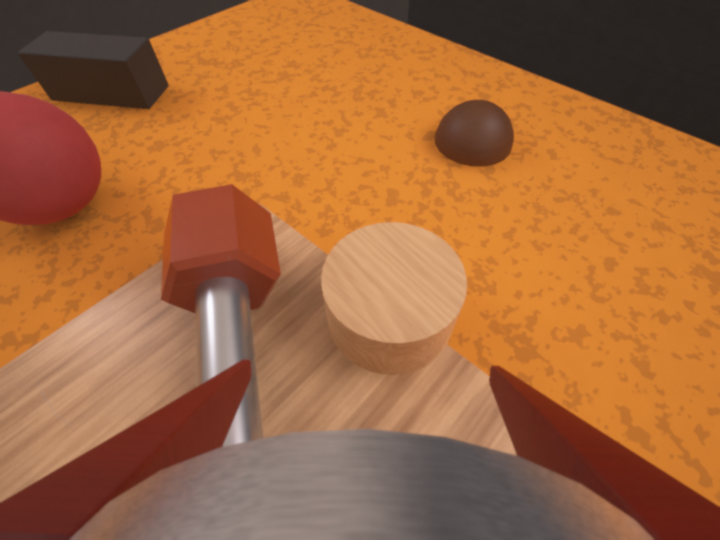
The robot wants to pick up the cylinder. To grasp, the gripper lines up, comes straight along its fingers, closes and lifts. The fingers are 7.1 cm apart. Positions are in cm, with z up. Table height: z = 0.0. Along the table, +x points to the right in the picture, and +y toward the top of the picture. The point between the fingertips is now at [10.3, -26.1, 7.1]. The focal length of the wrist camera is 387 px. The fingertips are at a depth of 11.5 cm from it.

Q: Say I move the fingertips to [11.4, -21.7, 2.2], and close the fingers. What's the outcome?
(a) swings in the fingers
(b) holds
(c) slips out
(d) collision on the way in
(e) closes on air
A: b
